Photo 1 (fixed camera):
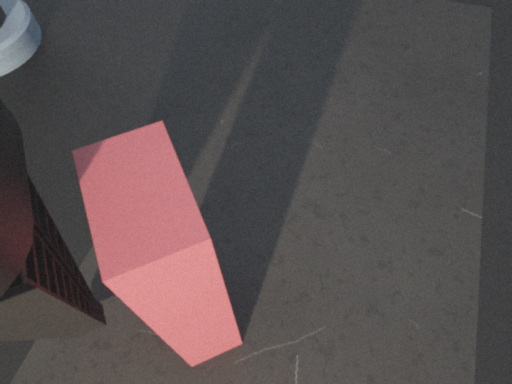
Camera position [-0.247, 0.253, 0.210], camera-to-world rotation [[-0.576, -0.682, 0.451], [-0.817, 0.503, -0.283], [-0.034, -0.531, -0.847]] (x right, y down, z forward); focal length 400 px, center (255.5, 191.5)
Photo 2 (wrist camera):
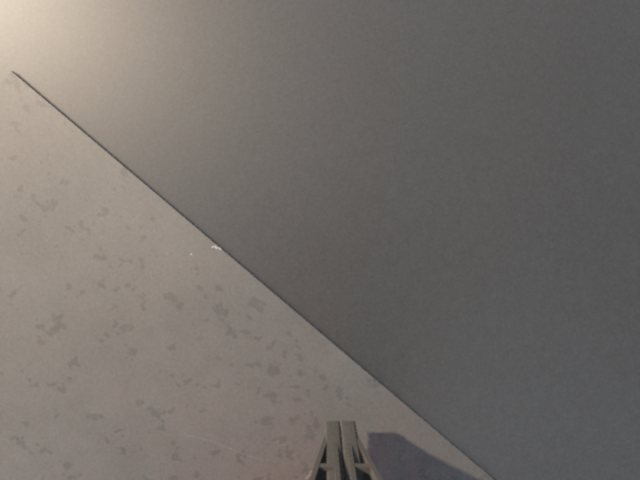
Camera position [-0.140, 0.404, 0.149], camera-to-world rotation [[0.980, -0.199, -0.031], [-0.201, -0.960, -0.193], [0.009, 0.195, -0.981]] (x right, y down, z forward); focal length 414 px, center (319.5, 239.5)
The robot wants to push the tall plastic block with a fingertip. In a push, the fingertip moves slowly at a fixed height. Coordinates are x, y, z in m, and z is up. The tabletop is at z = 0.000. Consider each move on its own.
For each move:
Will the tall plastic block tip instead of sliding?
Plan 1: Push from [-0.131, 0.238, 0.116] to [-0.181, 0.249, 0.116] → Yes.
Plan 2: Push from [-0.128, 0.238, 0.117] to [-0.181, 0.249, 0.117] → Yes.
